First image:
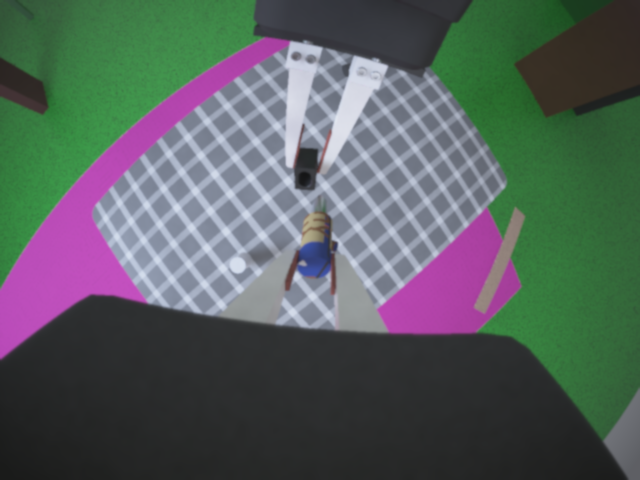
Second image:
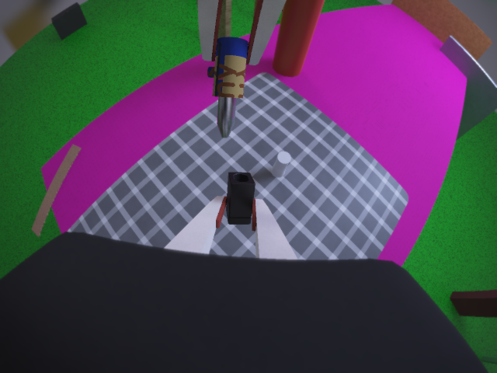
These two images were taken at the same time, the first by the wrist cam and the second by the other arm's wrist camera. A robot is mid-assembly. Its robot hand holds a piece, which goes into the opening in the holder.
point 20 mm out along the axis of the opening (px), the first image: [301, 197]
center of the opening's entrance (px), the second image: [241, 177]
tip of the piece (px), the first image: [320, 198]
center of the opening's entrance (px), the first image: [304, 179]
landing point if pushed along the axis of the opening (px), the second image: [222, 180]
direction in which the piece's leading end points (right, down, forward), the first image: [0.06, -0.75, 0.66]
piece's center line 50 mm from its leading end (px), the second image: [232, 47]
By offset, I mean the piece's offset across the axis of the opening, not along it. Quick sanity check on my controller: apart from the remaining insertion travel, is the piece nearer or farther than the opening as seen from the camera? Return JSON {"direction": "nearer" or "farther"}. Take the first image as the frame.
{"direction": "nearer"}
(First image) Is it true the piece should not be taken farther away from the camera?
No
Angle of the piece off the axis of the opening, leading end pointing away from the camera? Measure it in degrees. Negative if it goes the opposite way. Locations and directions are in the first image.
0
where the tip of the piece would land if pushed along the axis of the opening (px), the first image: [322, 173]
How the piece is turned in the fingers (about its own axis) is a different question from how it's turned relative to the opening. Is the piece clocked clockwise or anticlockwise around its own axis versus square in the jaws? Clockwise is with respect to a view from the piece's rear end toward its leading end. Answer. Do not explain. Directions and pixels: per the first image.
clockwise
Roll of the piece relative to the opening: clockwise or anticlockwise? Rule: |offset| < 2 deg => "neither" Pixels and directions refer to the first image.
clockwise
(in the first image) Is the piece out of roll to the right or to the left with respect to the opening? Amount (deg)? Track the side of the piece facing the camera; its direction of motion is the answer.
right, 19 deg
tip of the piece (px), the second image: [225, 136]
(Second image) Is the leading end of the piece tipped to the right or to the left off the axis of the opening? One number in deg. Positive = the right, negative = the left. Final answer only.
1
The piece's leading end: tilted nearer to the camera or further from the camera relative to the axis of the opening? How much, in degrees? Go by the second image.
0 deg
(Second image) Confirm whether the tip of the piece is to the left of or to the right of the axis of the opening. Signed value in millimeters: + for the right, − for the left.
-11.4
